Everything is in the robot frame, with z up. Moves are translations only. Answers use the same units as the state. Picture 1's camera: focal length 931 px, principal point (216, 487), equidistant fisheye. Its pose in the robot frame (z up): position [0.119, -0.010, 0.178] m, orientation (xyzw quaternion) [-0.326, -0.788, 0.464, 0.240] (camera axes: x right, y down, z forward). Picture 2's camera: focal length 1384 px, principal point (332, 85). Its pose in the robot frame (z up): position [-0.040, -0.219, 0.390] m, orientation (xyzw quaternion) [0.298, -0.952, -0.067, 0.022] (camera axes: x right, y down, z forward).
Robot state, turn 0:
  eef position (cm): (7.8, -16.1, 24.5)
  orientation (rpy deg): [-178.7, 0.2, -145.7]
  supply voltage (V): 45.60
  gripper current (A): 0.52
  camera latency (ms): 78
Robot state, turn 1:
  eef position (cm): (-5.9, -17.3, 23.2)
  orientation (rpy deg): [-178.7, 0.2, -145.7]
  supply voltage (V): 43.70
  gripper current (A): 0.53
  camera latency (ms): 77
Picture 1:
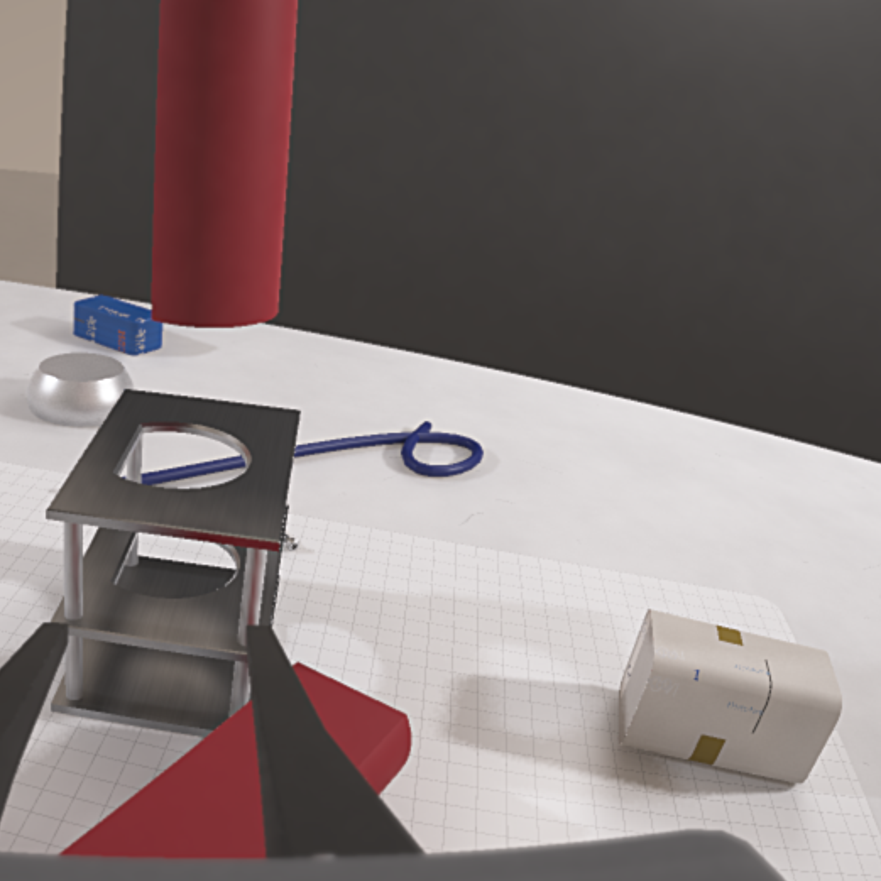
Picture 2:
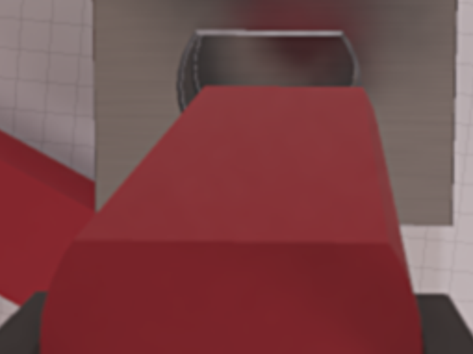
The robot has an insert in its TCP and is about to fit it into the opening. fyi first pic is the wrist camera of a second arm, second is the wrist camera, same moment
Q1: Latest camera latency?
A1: 77 ms
